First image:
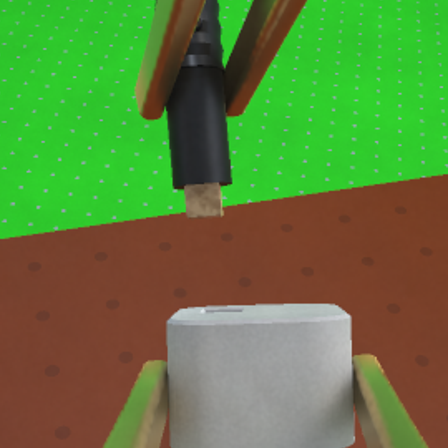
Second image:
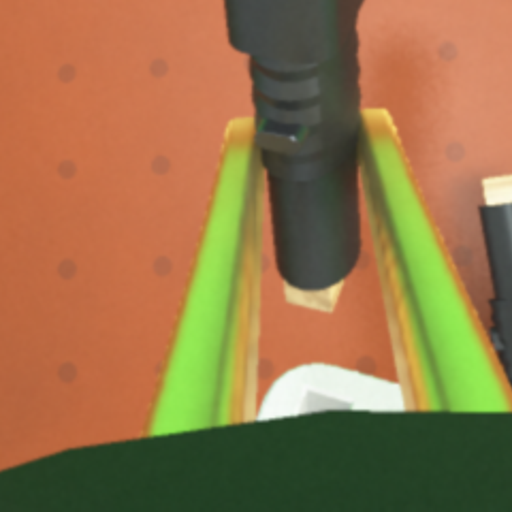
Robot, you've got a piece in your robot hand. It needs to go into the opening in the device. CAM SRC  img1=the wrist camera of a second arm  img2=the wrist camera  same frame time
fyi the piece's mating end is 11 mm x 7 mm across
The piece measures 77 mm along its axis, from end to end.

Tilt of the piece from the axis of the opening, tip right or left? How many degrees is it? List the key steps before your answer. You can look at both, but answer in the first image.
Tip at (205, 217)
30 mm back along its center line: (192, 72)
If it were straight, that would be at (201, 71)
The difference has a component of 8.4 px left
At about 4.86 px/mm, that's 8.4 / 4.86 = 1.7 mm
Its rear end leans asin(1.7 / 30) = 3° that way, so its tip points right
Answer: right, 3°
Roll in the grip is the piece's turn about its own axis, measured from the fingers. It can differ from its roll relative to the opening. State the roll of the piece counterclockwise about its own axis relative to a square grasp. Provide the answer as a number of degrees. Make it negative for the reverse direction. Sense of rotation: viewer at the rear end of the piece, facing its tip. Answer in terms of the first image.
-21
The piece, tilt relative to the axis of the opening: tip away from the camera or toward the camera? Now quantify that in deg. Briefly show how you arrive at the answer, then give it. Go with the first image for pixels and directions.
Tip at (205, 217)
30 mm back along its center line: (192, 72)
If it were straight, that would be at (201, 71)
The difference has a component of 0.3 px away from the camera
At about 0.94 px/mm, that's 0.3 / 0.94 = 0.3 mm
Its rear end leans asin(0.3 / 30) = 1° that way, so its tip points toward the camera
Answer: toward, 1°
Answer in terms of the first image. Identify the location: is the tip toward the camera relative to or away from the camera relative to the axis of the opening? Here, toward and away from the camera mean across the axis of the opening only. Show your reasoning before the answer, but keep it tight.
The first image: tip at (205, 217), opening at (222, 309)
The second image: tip at (320, 280), opening at (317, 425)
Let g be the gap along the axis, d the offset away from the first image's camera, and s the offset to the right in the first image
s ≈ -2.8 mm
In the first image it looks 18.9 mm out along the axis: 1.0 g + 0.07 d = 18.9
In the second image it looks 20.0 mm out along the axis: 0.54 g + 0.81 d - 0.22 s = 20.0
Solving: g = 18.1 mm, d = 11.9 mm
Answer: away
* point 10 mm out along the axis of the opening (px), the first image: (220, 257)
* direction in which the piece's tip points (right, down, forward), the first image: [0.09, 1.00, -0.03]
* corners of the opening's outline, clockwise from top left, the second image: (306, 387), (351, 401), (329, 467), (282, 451)
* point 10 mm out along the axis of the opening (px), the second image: (317, 385)
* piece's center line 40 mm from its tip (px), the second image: (305, 70)
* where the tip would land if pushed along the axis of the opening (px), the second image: (320, 356)
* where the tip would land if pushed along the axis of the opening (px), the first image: (208, 305)
